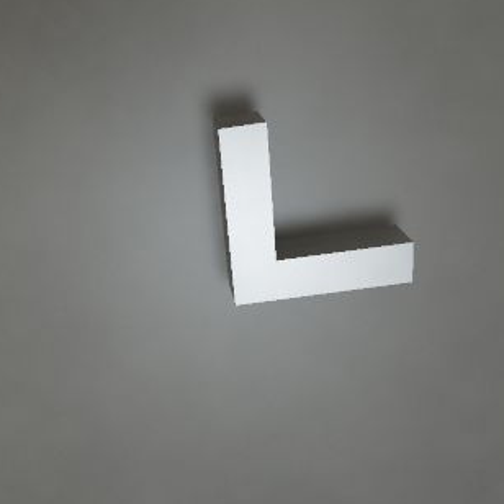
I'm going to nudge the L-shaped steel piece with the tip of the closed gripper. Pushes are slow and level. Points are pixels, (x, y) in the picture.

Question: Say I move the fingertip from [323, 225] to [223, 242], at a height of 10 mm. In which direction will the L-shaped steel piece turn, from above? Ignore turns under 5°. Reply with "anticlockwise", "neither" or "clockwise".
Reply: neither
